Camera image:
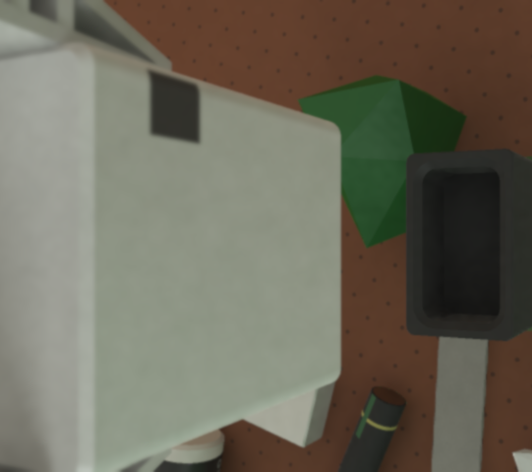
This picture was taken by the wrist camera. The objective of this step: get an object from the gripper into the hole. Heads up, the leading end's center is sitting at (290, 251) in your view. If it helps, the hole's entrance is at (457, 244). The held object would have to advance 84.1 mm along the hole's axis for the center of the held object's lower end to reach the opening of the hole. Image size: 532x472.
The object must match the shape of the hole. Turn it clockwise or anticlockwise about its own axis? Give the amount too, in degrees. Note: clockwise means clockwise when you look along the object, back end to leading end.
0.0°

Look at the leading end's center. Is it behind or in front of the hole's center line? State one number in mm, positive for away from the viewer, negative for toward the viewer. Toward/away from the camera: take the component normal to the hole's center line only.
-1.9

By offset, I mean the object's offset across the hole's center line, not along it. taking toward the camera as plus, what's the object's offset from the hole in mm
+1.9 mm

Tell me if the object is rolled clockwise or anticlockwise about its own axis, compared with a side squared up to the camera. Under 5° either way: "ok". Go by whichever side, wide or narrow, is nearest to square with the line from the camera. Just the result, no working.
ok

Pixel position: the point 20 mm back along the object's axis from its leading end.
(200, 255)

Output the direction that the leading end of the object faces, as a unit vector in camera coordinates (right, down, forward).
[0.41, 0.00, 0.91]

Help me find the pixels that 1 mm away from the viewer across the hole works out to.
3.5

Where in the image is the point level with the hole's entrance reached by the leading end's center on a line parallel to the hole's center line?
(464, 245)

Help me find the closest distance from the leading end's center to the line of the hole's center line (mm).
1.9
